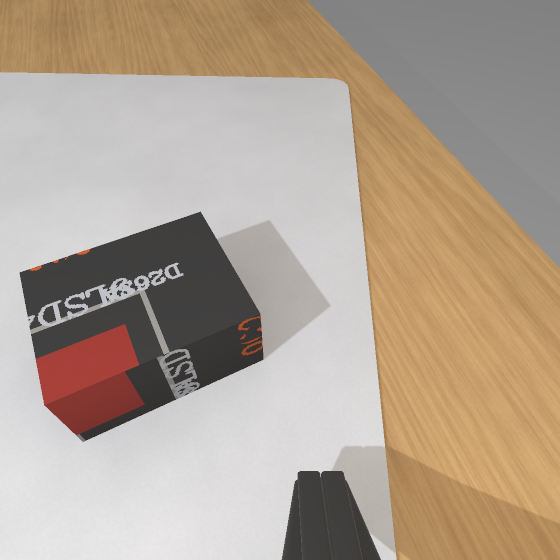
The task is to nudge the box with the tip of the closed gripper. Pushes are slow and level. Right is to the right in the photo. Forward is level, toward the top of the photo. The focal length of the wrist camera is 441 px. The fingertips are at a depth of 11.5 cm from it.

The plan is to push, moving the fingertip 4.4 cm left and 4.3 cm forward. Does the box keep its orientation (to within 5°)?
Yes.
